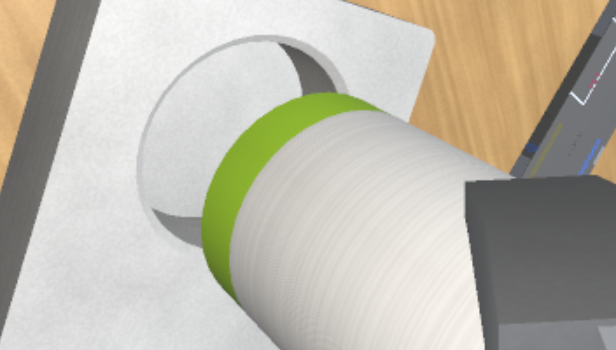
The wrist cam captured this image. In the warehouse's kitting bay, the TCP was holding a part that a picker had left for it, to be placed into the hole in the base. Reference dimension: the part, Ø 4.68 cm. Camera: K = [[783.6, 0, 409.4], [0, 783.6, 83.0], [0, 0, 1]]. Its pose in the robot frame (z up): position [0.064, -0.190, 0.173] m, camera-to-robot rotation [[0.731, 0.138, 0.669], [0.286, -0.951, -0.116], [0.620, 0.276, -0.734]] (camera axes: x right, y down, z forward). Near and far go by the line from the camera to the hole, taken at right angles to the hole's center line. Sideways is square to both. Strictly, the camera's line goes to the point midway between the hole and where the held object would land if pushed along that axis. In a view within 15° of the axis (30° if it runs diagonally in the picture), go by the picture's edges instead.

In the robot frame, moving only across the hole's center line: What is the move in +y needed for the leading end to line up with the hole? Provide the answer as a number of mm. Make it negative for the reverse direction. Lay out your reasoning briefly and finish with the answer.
Move down in the image ≈ -2.0 mm, along [-0.44, -0.90, 0.00]
Move away from the camera ≈ 0.1 mm, along [0.90, -0.44, 0.00]
y: -2.0 × -0.9 + 0.1 × -0.44 = 1.8 mm
=> 1.8

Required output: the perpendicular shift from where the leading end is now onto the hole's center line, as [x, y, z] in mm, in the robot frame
[1.0, 1.7, 0.0]

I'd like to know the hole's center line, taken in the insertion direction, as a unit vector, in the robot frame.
[0.00, 0.00, -1.00]

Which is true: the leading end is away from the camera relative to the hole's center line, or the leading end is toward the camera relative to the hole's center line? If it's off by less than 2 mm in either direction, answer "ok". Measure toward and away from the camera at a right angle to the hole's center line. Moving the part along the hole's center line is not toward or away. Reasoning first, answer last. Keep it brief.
Leading end at (304, 198), hole at (255, 151)
Gap along the axis ≈ 24.0 mm
Pushed straight in, it lands at (249, 158)
Its miss has a component of 0.5 px toward the camera
Scale that way ≈ 3.6 px/mm
Offset = 0.5 / 3.6 = 0.1 mm
=> ok

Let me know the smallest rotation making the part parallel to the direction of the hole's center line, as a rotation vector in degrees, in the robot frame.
[0, 0, 0]
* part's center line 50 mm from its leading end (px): (469, 321)
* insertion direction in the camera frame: [-0.62, -0.28, 0.73]
